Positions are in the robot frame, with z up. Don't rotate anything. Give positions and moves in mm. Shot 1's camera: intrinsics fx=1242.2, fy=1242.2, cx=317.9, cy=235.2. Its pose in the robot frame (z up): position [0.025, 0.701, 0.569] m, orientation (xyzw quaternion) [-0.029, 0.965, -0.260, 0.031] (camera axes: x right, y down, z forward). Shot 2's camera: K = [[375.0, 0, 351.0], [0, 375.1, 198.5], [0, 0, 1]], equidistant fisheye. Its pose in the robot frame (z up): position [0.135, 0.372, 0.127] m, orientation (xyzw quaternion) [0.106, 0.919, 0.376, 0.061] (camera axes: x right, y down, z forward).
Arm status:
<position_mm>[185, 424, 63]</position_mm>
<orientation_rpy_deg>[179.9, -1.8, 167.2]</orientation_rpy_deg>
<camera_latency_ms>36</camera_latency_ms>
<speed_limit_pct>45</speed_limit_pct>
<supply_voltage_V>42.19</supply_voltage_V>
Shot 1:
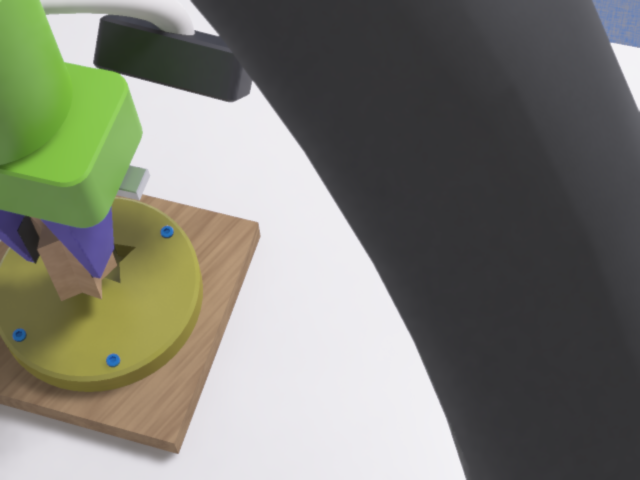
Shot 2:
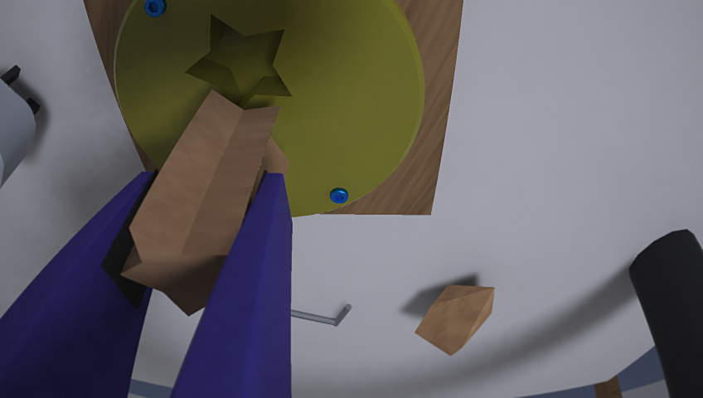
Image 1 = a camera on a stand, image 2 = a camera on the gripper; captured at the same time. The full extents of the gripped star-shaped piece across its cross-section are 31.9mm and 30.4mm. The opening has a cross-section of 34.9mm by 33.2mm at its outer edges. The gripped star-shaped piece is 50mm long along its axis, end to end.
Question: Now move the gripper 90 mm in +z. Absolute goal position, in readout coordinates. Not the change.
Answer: [185, 424, 153]

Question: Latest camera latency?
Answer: 36 ms
